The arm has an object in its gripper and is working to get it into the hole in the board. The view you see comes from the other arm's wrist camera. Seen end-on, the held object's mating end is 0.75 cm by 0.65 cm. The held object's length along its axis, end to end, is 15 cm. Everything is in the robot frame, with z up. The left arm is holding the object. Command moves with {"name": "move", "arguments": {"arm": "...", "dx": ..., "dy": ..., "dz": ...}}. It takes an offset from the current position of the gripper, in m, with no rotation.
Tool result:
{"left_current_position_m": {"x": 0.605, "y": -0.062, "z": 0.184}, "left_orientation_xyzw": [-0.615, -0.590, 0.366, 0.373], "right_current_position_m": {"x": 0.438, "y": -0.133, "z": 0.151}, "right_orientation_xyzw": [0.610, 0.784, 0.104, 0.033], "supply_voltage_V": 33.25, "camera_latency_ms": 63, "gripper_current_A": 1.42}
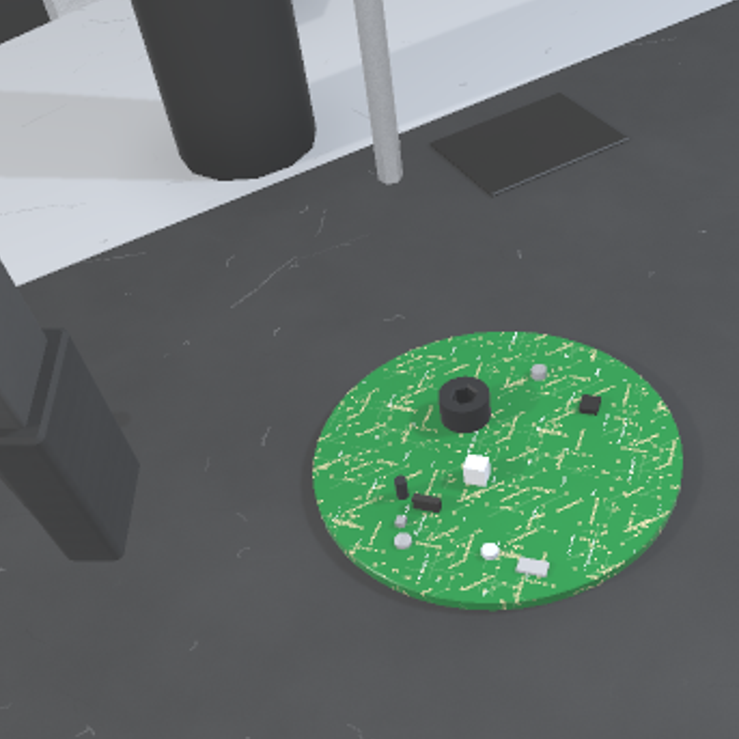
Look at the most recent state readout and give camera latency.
63 ms
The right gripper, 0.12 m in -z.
{"name": "move", "arguments": {"arm": "right", "dx": 0.000, "dy": 0.000, "dz": -0.120}}
